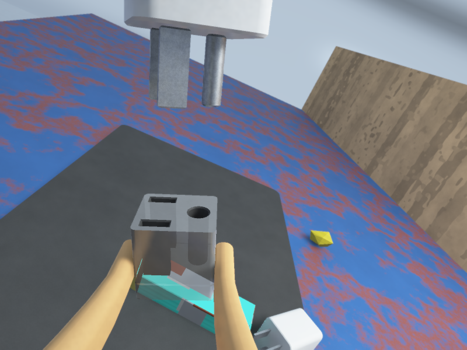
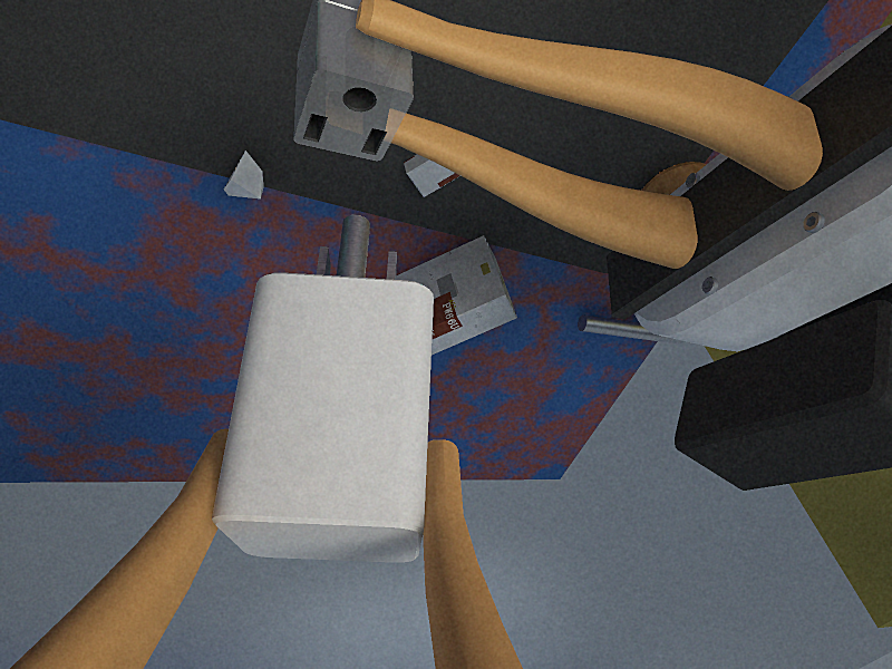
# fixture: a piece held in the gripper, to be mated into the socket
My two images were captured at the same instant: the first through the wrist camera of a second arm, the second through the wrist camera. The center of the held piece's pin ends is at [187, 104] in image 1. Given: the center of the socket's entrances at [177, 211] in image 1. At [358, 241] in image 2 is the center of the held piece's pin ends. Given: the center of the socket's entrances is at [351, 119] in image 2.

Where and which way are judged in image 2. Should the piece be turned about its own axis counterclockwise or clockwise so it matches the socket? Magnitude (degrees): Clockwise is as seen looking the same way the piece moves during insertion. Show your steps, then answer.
Across its tip, its midline runs from [319, 238] to [397, 243]
Matched to the socket, that would run from [320, 231] to [394, 251]
So it's rolled about 19° counterclockwise
Final answer: Clockwise, 19 degrees
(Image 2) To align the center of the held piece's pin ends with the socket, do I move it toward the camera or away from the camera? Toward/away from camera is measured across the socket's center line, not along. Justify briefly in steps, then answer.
Image 2: tip at [358, 241], socket at [351, 119]
Image 1: tip at [187, 104], socket at [177, 211]
Let g be the gap along the axis, d the offset away from image 2's camera, and s the offset to the right in image 2
s ≈ 1.3 mm
In image 2 it looks 21.2 mm out along the axis: 0.75 g + 0.66 d = 21.2
In image 1 it looks 2.7 mm across the axis (right is positive): -0.99 d + 0.15 s = 2.7
Solving: g = 30.5 mm, d = -2.5 mm
Final answer: Away
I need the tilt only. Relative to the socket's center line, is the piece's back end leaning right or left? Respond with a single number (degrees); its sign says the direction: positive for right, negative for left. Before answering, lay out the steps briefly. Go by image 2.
Tip at [358, 241]
50 mm back along its center line: [328, 515]
If it were straight, that would be at [358, 520]
The difference has a component of 30.2 px left
At about 6.7 px/mm, that's 30.2 / 6.7 = 4.5 mm
Its back end leans asin(4.5 / 50) = 5° that way, so its tip points right
Final answer: -5
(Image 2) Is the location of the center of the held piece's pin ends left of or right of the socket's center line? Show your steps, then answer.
Tip at [358, 241], socket at [351, 119]
Gap along the axis ≈ 30.4 mm
Pushed straight in, it lands at [358, 110]
Its miss has a component of 6.6 px right
Scale that way ≈ 4.98 px/mm
Offset = 6.6 / 4.98 = 1.3 mm
Final answer: Right
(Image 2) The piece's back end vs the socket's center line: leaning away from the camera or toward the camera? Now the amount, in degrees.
Toward, 4 degrees
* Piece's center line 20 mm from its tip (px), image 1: [193, 14]
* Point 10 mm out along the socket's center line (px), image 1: [177, 179]
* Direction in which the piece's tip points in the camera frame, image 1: [-0.11, 0.94, 0.32]
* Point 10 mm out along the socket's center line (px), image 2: [351, 159]
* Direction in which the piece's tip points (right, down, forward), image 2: [0.03, -0.88, 0.47]
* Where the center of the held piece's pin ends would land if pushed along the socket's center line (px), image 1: [187, 212]
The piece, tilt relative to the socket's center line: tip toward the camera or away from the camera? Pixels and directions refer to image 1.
Toward
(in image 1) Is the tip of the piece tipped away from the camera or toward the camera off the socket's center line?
Toward
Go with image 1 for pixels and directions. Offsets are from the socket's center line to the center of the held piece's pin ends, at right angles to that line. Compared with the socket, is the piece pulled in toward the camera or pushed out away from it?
Pulled in
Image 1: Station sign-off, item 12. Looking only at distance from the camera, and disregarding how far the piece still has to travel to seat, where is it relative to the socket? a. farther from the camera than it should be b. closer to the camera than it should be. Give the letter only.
b
